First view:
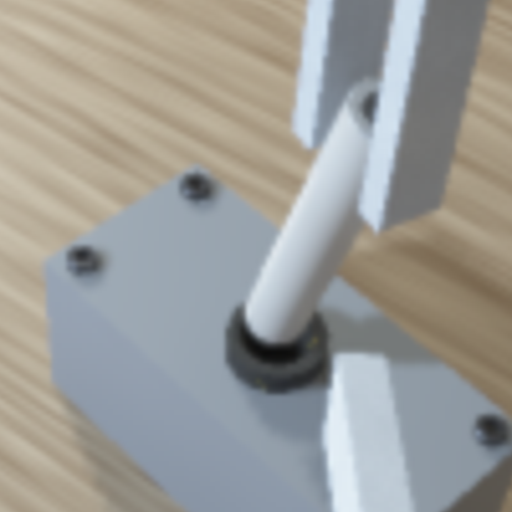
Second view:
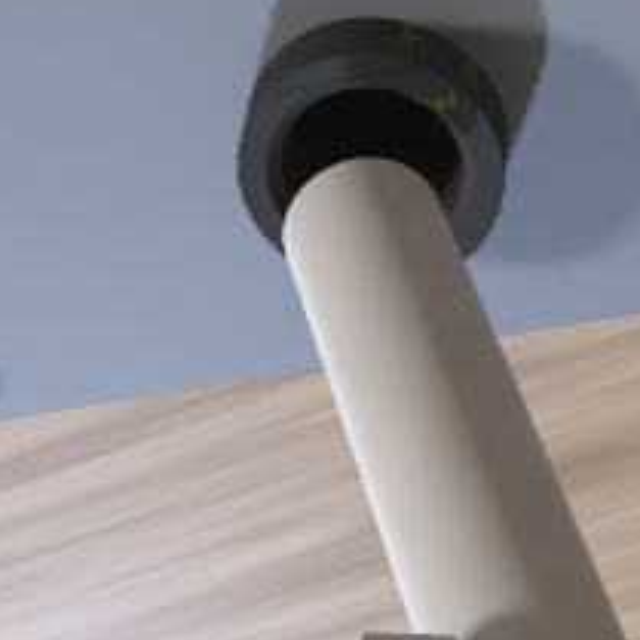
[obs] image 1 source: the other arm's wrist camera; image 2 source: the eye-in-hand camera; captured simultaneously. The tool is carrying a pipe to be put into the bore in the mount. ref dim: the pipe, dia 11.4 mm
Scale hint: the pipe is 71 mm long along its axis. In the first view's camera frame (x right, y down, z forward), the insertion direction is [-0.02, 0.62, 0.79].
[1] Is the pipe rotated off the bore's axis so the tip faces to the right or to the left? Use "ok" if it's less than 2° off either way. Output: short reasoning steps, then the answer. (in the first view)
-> Tip at [276, 314]
50 mm back along its center line: [347, 181]
If it were straight, that would be at [300, 117]
The difference has a component of 54.3 px to the right
At about 6.4 px/mm, that's 54.3 / 6.4 = 8.5 mm
Its rear end leans asin(8.5 / 50) = 10° that way, so its tip points to the left
Answer: left

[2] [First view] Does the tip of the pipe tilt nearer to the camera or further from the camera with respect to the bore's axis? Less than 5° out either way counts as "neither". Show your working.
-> Tip at [276, 314]
50 mm back along its center line: [347, 181]
If it were straight, that would be at [300, 117]
The difference has a component of 48.4 px nearer to the camera
At about 4.48 px/mm, that's 48.4 / 4.48 = 10.8 mm
Its rear end leans asin(10.8 / 50) = 12° that way, so its tip points further from the camera
Answer: further
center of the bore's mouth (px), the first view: [277, 334]
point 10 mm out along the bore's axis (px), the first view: [282, 300]
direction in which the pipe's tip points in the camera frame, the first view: [-0.15, 0.40, 0.90]
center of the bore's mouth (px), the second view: [371, 175]
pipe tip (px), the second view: [363, 229]
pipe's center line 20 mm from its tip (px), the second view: [422, 383]
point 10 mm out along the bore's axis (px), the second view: [359, 248]
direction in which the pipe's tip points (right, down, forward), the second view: [-0.28, -0.60, 0.75]
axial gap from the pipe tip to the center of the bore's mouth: 6.1 mm
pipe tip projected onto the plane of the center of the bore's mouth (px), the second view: [370, 185]
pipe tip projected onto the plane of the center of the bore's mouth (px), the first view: [273, 335]

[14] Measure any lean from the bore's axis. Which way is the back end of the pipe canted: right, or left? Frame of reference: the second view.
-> It's canted right.
